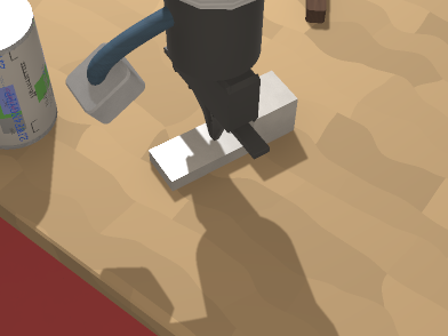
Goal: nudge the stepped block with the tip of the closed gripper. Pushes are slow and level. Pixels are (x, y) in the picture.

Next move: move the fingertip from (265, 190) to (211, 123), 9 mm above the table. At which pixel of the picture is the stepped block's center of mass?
(239, 125)

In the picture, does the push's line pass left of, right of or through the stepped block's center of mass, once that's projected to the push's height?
Left of it

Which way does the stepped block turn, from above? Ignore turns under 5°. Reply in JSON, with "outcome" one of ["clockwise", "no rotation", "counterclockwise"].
{"outcome": "clockwise"}
